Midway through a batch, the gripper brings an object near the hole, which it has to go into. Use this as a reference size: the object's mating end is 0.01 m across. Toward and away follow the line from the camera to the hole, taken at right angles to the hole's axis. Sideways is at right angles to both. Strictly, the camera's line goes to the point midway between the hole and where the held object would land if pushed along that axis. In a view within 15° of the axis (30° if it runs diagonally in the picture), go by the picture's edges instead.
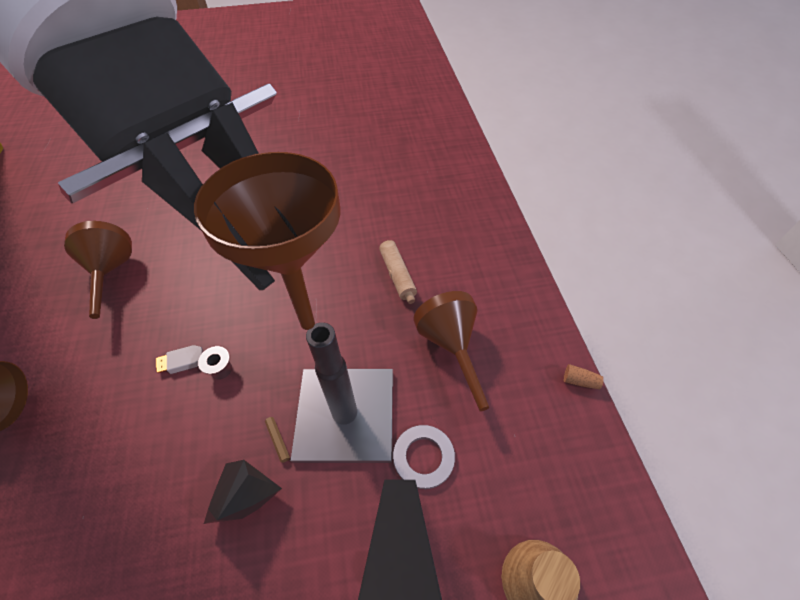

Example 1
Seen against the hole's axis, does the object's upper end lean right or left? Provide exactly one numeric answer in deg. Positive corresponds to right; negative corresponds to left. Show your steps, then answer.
Bottom at [307, 323]
50 mm back along its center line: [289, 266]
If it were straight, that would be at [288, 267]
The difference has a component of 1.4 px right
At about 2.2 px/mm, that's 1.4 / 2.2 = 0.6 mm
Its upper end leans asin(0.6 / 50) = 1° that way, so its bottom points left
=> 1
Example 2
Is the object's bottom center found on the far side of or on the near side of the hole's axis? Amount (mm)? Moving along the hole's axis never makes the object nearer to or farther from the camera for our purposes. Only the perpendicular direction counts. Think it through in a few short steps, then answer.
Bottom at [307, 323], hole at [320, 334]
Gap along the axis ≈ 10.7 mm
Pushed straight in, it lands at [311, 333]
Its miss has a component of 3.5 px to the far side
Scale that way ≈ 1.46 px/mm
Offset = 3.5 / 1.46 = 2.4 mm
=> 2.4 mm to the far side
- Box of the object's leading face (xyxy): [300, 317, 315, 329]
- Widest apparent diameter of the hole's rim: 19 px
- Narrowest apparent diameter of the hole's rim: 16 px
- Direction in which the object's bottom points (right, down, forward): [0.00, 0.58, 0.81]
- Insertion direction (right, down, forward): [0.01, 0.57, 0.82]
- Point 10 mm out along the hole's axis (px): [317, 325]
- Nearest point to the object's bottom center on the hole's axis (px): [317, 324]
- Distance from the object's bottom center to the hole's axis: 5.3 mm
